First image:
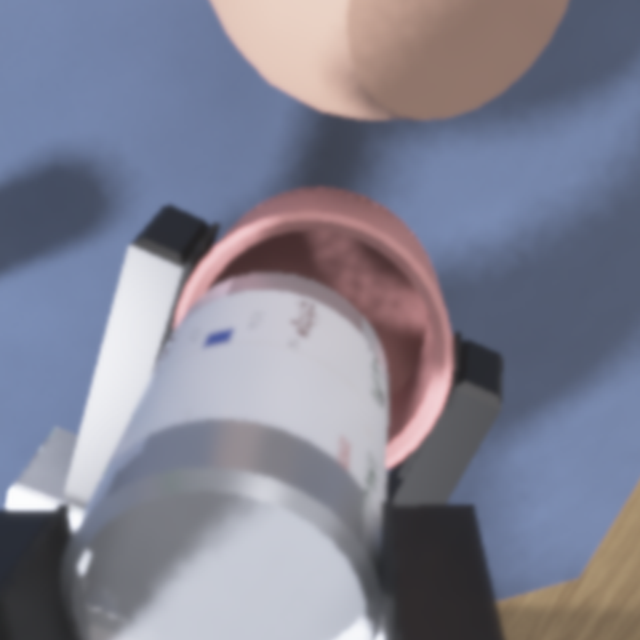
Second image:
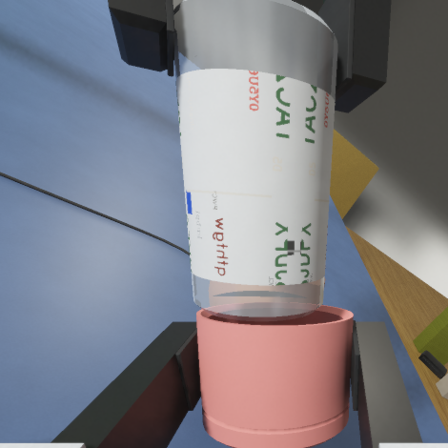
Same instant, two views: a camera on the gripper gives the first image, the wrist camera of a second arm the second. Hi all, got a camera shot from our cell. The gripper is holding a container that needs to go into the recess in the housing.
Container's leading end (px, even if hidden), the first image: (278, 377)
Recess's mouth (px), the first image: (313, 358)
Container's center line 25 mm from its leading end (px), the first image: (262, 440)
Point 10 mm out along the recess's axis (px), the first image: (309, 373)
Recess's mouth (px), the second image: (277, 311)
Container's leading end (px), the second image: (260, 303)
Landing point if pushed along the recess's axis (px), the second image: (260, 313)
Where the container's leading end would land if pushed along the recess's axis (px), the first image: (279, 372)

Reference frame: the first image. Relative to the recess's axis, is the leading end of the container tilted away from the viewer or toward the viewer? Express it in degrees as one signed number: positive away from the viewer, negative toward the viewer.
-8

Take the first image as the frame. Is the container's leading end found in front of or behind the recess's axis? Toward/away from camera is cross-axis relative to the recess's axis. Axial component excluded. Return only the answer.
Behind

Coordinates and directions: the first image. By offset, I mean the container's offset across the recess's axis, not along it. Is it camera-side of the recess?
No.

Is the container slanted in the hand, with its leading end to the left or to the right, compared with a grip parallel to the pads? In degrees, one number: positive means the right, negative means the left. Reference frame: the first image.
1

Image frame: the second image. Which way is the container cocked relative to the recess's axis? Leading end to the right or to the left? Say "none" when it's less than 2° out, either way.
none
